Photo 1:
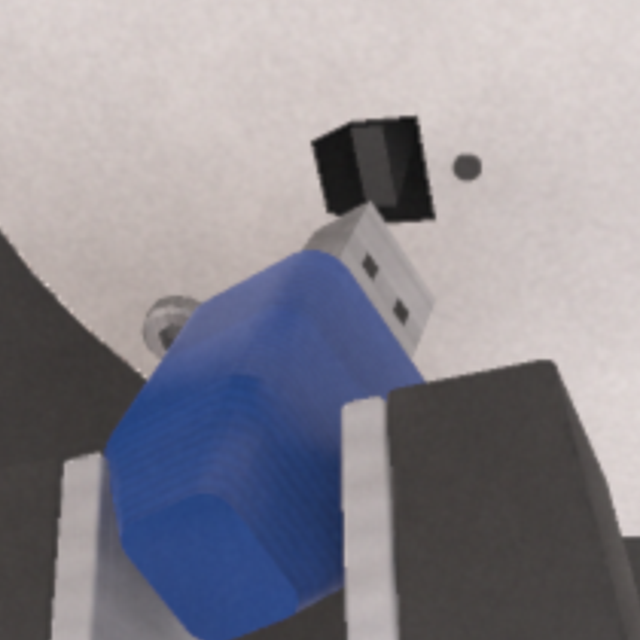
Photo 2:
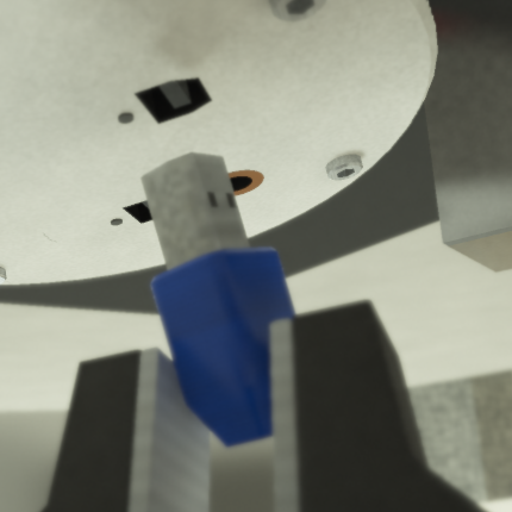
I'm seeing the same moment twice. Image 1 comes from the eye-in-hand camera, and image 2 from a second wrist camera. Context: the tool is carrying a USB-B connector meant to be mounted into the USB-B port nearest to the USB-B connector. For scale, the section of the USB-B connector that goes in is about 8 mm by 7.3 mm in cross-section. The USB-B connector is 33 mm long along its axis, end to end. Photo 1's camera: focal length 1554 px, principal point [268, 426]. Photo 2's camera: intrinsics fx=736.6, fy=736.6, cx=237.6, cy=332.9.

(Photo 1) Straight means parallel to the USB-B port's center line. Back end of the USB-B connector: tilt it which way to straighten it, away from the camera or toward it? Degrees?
Away from the camera, 7°
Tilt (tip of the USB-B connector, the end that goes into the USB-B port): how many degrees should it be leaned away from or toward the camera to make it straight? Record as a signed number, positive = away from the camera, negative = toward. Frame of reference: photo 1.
-7°
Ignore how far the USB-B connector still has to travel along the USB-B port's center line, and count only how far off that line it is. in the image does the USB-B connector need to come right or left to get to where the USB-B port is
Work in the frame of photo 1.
left
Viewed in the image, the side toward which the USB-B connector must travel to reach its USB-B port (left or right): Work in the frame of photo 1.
Left
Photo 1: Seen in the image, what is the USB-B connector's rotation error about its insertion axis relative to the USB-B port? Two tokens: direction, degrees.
anticlockwise 25
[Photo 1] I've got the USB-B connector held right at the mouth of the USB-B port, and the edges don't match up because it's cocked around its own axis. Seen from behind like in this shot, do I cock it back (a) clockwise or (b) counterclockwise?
a
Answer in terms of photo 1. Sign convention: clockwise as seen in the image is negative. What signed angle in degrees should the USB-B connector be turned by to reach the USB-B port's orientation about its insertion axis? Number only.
-25
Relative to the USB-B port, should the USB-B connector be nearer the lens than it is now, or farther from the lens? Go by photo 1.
Nearer
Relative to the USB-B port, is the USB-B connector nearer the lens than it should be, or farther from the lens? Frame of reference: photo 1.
Farther
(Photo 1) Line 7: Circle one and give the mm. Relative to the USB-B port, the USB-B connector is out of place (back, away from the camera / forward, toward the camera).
Back, away from the camera, 1.5 mm
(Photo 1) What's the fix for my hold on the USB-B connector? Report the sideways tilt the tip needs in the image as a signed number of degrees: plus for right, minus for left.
-5°
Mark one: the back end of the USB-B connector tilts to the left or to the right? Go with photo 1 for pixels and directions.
left
